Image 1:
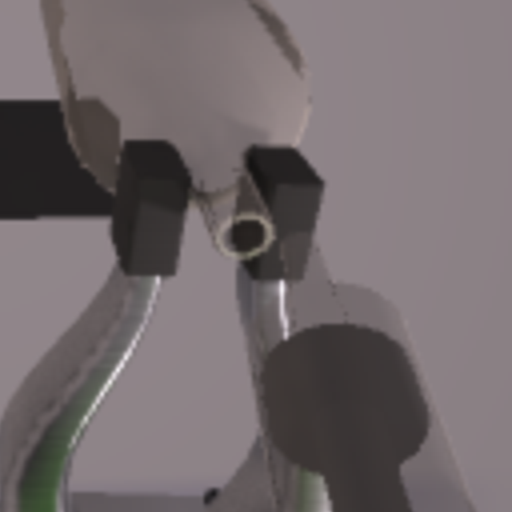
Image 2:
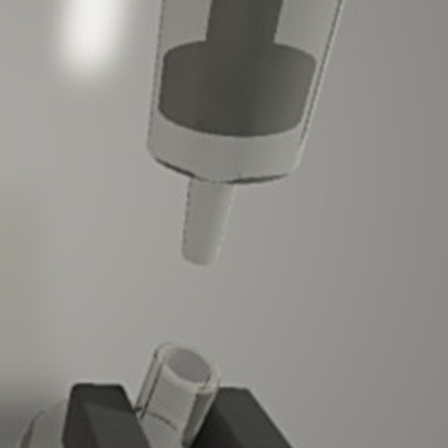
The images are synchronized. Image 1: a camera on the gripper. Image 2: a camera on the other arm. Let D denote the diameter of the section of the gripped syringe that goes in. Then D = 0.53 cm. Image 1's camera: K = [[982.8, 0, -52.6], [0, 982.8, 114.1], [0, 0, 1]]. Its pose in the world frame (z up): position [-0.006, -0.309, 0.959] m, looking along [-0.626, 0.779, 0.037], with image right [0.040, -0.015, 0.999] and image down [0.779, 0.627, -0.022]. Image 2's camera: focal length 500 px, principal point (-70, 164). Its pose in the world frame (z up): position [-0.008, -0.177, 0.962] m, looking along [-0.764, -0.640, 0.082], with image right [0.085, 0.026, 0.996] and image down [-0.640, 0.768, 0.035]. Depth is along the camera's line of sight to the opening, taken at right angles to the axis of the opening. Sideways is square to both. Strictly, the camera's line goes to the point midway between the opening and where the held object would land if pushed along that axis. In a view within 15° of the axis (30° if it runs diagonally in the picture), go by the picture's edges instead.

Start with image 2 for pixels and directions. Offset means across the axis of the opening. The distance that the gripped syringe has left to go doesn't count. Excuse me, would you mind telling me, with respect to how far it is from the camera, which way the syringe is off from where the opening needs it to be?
Too far from the camera
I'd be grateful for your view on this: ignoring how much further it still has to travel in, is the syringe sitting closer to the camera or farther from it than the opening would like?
farther
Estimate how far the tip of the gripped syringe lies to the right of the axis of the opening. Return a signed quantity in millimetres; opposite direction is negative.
-3.5
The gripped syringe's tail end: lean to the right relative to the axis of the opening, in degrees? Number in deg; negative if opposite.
-7
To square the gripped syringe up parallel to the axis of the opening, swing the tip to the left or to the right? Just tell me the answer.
left
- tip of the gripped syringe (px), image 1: (299, 246)
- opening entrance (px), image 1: (244, 236)
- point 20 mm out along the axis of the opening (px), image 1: (291, 343)
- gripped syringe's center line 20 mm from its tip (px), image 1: (332, 367)
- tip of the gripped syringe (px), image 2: (199, 255)
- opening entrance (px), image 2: (187, 364)
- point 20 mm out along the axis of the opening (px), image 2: (238, 245)
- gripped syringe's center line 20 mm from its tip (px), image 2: (223, 121)
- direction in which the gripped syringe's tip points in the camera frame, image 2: [0.12, 0.87, 0.49]
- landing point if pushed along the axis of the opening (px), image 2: (174, 319)
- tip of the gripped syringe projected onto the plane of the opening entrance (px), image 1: (269, 187)
